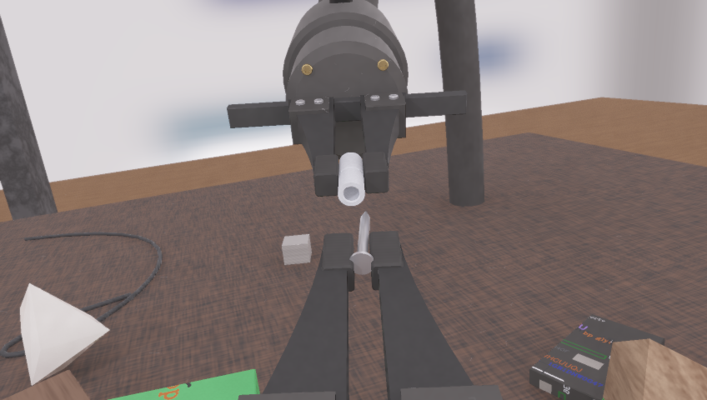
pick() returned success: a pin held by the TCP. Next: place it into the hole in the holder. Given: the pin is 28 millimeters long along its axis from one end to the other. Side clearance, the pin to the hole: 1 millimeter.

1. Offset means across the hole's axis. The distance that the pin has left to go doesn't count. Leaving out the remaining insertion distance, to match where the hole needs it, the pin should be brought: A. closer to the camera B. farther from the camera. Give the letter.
A
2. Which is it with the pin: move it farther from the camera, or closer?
Move it closer to the camera, 2.3 mm.
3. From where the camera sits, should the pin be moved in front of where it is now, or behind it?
in front
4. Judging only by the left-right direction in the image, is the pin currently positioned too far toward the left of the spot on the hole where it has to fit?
No
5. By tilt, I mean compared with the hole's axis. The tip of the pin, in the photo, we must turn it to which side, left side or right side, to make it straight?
left
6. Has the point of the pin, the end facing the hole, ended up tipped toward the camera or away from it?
Away from it
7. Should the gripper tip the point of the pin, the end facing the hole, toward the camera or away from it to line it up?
Toward the camera
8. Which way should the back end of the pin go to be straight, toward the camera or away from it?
Away from the camera, by 3°.
